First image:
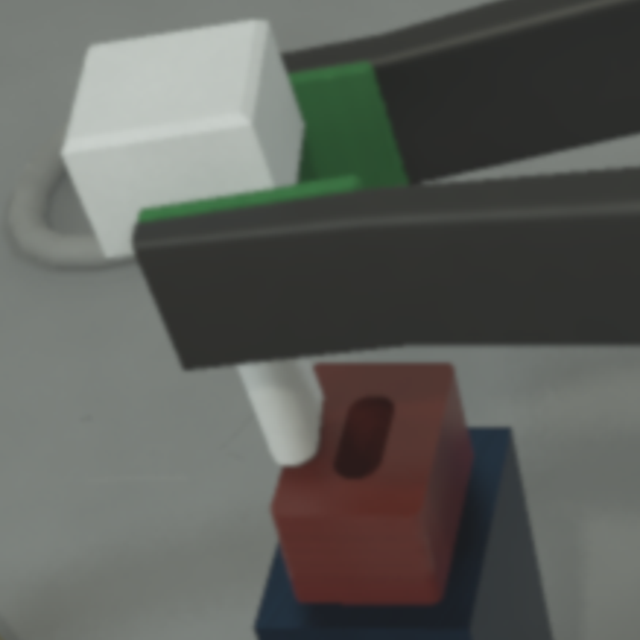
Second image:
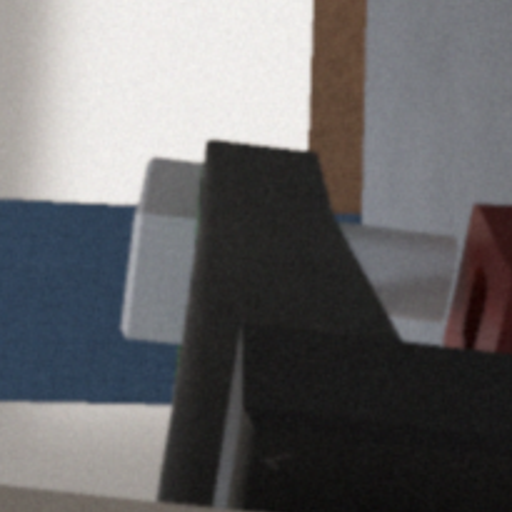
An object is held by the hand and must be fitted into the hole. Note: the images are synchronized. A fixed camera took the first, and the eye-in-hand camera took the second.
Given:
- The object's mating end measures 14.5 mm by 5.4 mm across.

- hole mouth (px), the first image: x=364, y=436
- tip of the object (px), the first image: x=298, y=425
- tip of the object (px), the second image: x=447, y=279
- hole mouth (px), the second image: x=474, y=312
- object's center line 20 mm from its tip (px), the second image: x=322, y=264
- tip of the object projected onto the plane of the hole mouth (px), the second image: x=460, y=280
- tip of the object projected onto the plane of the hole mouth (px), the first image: x=301, y=437

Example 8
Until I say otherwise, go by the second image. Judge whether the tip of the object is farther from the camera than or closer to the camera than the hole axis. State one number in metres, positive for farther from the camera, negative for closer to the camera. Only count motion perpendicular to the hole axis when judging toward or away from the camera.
0.006

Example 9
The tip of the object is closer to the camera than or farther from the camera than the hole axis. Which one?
farther

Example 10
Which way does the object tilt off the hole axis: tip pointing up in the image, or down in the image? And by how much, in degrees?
5 deg down

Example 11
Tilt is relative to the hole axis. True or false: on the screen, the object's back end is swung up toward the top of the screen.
True

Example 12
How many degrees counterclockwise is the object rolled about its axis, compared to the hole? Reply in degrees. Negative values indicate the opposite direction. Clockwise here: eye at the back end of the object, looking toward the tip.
8

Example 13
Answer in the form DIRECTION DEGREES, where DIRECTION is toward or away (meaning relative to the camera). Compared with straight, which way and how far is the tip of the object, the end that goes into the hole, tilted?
toward 3

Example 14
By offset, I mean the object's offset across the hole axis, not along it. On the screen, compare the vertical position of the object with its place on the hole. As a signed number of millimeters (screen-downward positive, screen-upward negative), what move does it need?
+5 mm

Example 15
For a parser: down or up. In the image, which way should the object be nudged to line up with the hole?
down

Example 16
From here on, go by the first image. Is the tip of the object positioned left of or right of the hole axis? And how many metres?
0.007 m left

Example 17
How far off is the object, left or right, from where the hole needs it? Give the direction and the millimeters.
7 mm left

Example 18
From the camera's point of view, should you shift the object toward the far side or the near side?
The near side

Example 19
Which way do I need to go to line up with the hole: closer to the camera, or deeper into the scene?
Closer to the camera.
